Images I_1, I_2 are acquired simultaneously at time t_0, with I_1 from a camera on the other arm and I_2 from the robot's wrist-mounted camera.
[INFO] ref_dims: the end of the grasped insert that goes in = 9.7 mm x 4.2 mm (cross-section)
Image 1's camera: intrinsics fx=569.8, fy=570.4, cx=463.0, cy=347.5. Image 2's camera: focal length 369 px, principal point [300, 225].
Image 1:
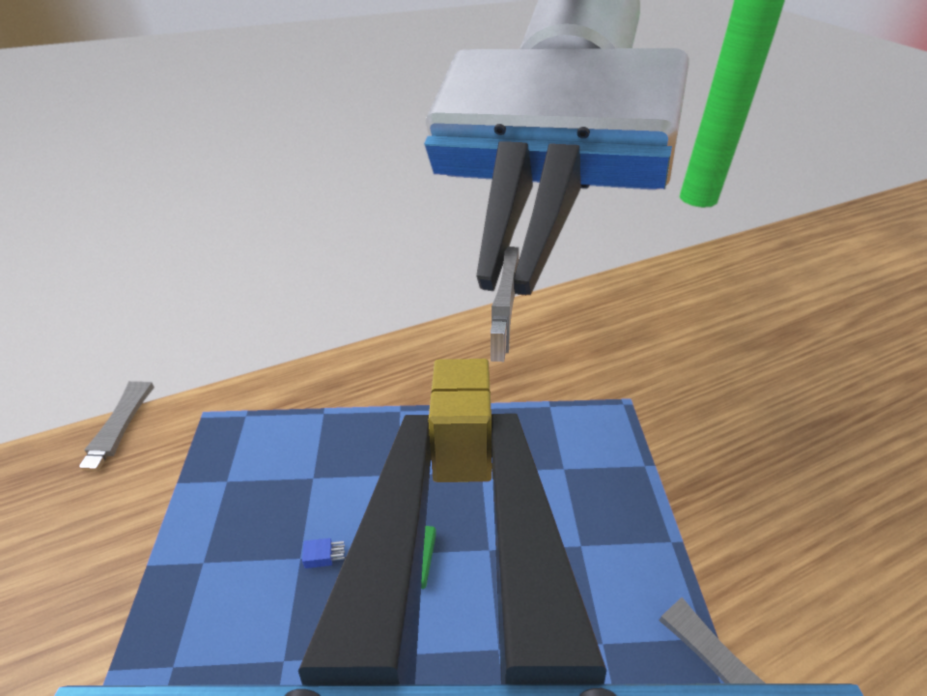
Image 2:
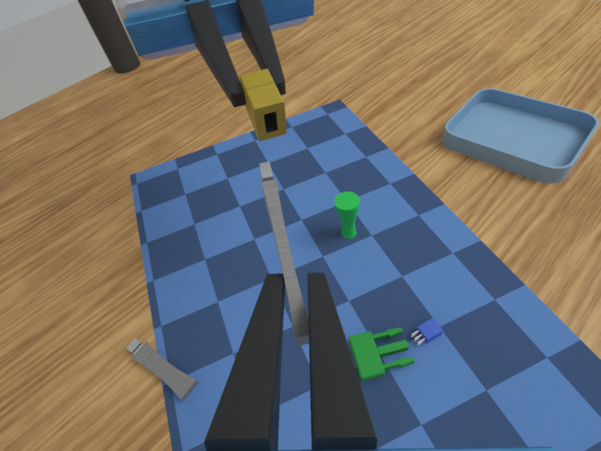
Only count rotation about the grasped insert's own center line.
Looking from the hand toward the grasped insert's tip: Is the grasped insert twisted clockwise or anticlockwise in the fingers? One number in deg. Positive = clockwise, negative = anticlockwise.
+1
